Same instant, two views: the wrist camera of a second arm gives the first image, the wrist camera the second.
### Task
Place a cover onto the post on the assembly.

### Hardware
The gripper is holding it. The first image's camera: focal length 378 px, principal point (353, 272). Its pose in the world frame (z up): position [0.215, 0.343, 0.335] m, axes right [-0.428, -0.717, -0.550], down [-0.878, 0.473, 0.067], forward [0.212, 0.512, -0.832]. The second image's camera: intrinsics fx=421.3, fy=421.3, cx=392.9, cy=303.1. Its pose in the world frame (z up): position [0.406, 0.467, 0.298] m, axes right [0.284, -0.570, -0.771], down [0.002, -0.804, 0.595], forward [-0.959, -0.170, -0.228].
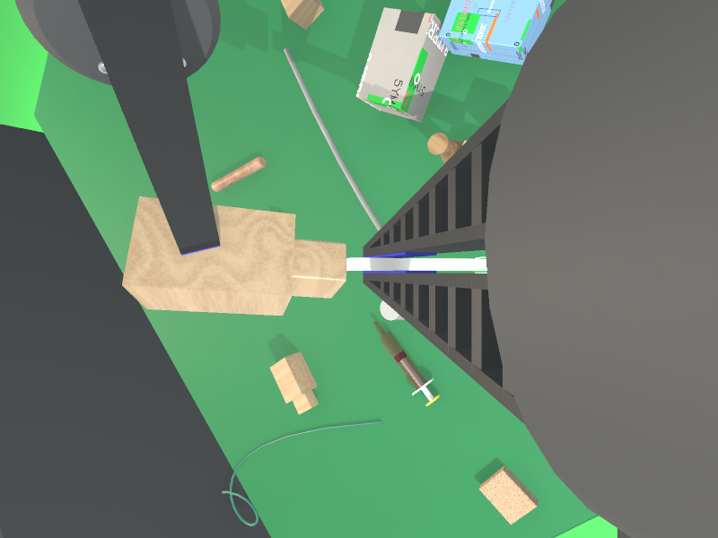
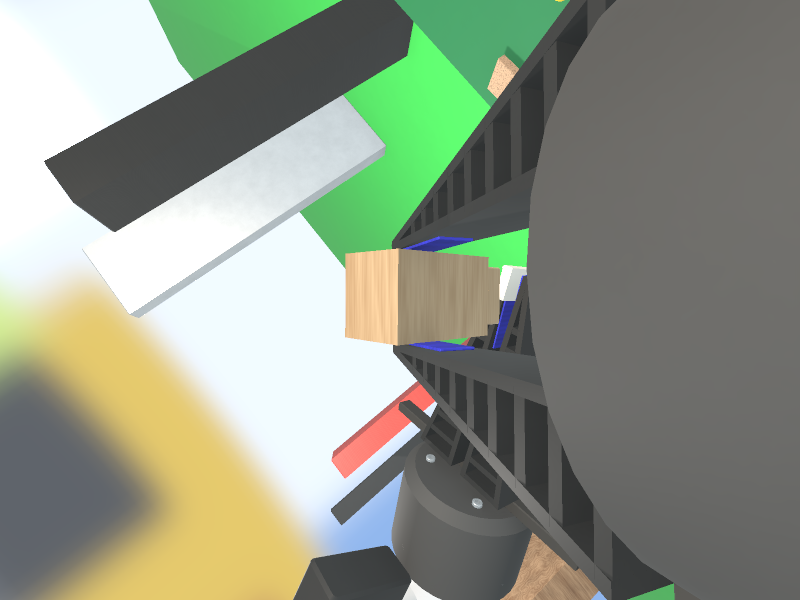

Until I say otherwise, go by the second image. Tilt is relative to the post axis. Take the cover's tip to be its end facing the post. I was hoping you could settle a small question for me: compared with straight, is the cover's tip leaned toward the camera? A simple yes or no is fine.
No
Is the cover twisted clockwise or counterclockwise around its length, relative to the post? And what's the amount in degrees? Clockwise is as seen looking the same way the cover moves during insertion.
Counterclockwise, 18 degrees
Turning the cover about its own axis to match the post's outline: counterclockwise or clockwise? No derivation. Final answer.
Clockwise
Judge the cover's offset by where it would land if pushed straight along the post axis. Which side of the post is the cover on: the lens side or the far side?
the far side
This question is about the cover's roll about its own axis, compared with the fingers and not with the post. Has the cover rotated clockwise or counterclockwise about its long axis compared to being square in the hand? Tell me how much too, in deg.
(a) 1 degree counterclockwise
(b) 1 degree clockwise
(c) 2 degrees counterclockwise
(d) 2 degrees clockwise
d
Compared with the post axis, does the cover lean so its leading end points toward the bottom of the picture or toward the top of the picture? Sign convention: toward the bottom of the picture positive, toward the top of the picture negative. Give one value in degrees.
-1
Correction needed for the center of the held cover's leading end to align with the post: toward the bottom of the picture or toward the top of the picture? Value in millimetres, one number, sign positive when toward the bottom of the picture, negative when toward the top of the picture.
-5.7
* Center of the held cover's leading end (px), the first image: (338, 272)
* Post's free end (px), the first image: (343, 264)
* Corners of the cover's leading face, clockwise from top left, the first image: (346, 242), (346, 281), (331, 298), (331, 265)
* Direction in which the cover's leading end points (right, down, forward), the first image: [0.96, 0.08, 0.25]
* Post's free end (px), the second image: (501, 282)
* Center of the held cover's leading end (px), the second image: (486, 295)
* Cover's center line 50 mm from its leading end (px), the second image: (399, 296)
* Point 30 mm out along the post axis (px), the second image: (451, 279)
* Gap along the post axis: 3.6 mm
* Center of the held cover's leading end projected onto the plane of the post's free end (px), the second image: (491, 295)
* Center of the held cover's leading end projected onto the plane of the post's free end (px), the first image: (348, 272)
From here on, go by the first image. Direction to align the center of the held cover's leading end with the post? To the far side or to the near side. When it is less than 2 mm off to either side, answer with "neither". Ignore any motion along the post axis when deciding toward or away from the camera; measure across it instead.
Far side
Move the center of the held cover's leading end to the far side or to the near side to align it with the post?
Far side
